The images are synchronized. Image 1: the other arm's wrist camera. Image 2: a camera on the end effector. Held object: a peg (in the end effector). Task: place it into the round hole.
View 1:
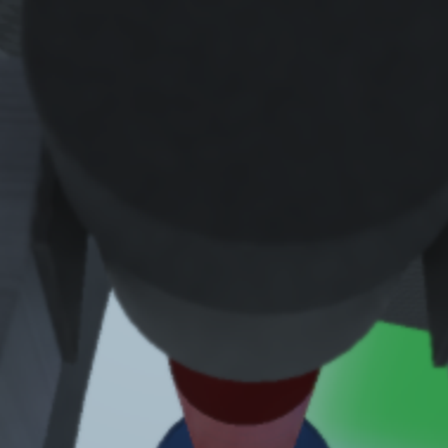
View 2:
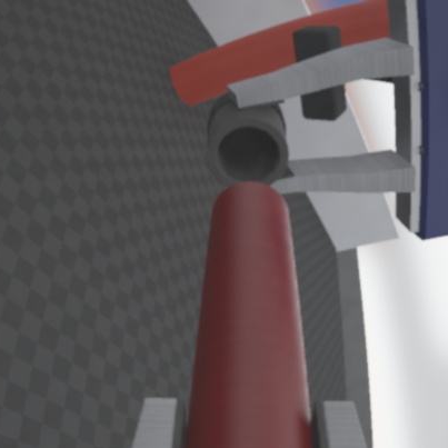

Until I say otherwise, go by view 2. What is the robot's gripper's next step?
It's lined up and straight, so guide it straight in.
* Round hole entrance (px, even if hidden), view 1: (253, 235)
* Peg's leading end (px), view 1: (245, 349)
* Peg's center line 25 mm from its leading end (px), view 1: (244, 378)
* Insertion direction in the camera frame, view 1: [0.01, -0.48, -0.88]
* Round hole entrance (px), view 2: (247, 155)
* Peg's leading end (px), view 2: (250, 215)
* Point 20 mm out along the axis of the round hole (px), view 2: (248, 173)
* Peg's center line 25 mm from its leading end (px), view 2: (250, 255)
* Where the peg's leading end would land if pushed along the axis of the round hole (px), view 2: (247, 156)
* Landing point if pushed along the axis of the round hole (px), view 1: (255, 235)

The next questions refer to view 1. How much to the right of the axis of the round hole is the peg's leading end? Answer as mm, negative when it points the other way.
0

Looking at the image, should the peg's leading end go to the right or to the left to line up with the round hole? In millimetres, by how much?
0 mm
